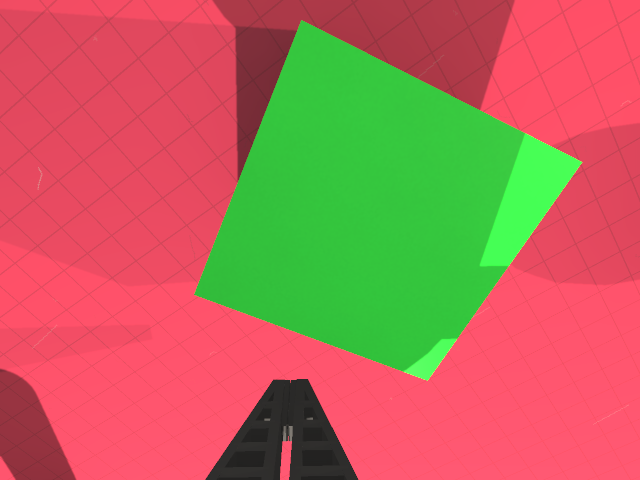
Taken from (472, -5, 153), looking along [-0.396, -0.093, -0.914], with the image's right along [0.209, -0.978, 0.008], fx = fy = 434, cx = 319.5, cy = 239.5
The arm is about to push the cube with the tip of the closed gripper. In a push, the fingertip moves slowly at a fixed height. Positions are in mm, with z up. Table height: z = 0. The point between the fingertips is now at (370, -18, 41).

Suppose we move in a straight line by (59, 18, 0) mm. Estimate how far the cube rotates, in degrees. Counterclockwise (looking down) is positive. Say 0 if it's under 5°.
-26
